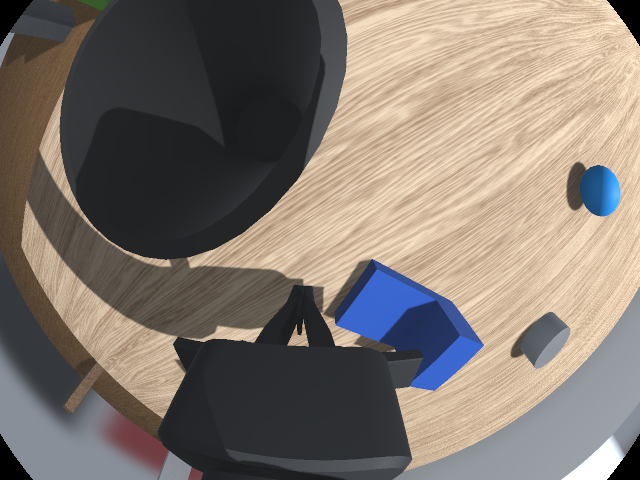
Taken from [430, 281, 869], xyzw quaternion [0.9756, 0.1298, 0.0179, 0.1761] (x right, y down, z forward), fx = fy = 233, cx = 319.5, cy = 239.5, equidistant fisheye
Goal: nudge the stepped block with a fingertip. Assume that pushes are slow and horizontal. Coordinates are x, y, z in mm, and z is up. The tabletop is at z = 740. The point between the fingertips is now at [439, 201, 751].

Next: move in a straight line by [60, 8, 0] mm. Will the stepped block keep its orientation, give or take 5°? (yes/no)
no

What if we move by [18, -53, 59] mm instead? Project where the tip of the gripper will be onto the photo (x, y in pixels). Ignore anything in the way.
[308, 425]

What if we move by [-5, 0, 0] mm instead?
[294, 292]
